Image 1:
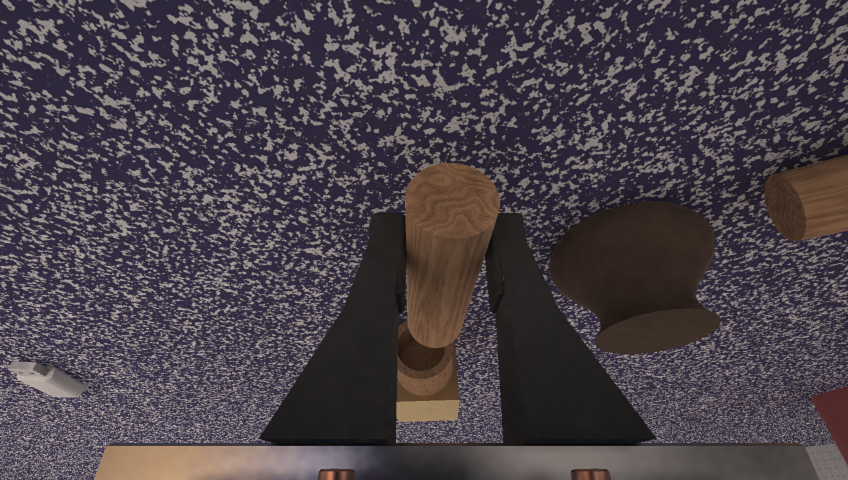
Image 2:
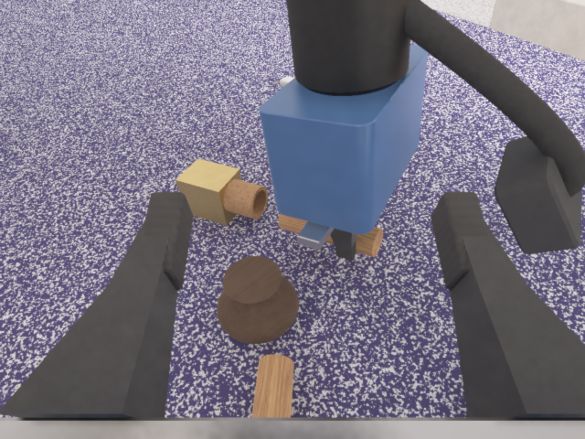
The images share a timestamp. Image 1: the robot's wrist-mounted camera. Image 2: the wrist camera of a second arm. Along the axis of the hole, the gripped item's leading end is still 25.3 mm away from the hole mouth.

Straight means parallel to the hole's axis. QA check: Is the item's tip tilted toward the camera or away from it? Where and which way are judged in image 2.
The tip is tilted 6° away from the camera.
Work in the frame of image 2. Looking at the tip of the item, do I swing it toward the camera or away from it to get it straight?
Toward
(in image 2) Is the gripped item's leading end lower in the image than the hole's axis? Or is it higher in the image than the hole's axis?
Lower
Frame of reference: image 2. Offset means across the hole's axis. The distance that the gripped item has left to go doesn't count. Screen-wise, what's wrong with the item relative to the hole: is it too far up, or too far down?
It's too far down on the screen.
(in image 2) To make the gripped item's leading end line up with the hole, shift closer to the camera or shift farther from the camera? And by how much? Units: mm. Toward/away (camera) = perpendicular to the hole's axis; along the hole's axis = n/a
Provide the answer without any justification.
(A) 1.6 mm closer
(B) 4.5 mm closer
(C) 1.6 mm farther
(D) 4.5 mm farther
D
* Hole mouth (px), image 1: (421, 346)
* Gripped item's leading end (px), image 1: (434, 320)
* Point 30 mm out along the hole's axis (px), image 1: (416, 315)
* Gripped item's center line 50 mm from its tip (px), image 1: (445, 250)
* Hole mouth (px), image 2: (259, 202)
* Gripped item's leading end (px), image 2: (285, 216)
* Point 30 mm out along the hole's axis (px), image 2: (294, 212)
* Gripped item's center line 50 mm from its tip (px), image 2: (347, 234)
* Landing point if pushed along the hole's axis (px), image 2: (255, 207)
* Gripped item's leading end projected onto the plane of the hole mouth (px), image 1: (436, 346)
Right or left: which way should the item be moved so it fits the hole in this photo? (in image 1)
left
